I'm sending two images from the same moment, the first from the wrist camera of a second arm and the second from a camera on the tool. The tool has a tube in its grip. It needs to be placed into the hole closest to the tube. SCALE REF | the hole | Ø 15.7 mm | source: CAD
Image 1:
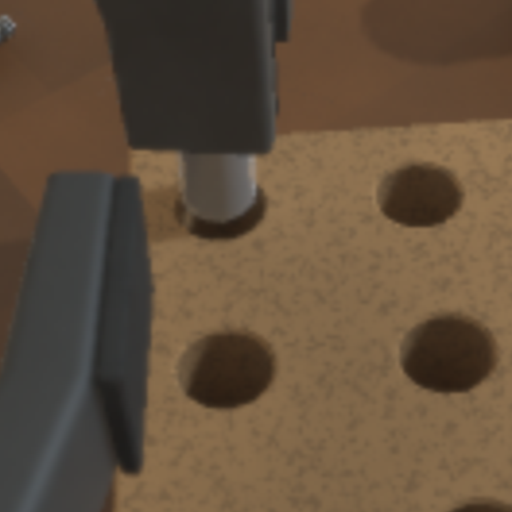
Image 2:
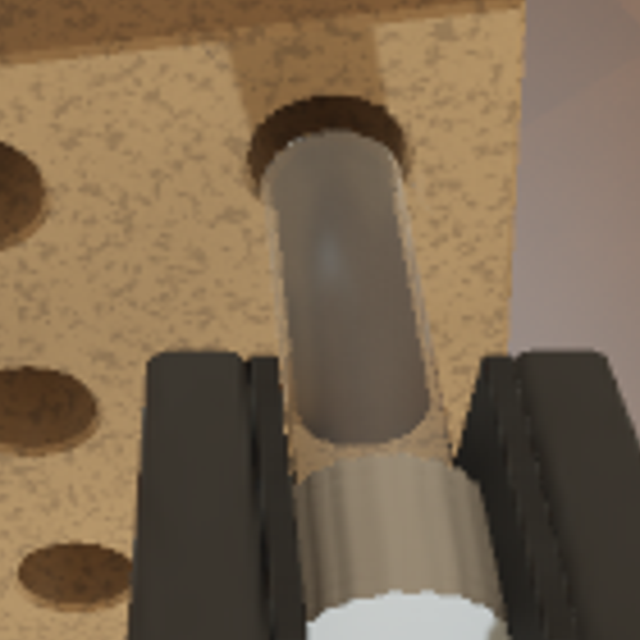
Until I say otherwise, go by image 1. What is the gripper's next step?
It's lined up and straight, so push it straight in.
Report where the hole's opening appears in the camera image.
[220, 205]
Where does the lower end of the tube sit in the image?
[219, 197]
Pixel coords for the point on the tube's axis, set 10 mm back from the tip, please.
[215, 159]
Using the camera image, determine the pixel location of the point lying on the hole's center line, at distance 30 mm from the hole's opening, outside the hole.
[208, 84]
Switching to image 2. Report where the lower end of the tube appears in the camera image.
[330, 174]
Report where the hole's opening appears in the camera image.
[327, 159]
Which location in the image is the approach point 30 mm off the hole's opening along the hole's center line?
[363, 402]
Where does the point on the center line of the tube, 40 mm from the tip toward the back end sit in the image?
[381, 525]
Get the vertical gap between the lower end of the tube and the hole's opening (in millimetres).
2 mm
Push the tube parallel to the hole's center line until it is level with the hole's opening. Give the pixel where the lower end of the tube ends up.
[327, 158]
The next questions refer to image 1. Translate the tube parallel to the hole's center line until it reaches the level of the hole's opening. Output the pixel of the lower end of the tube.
[219, 205]
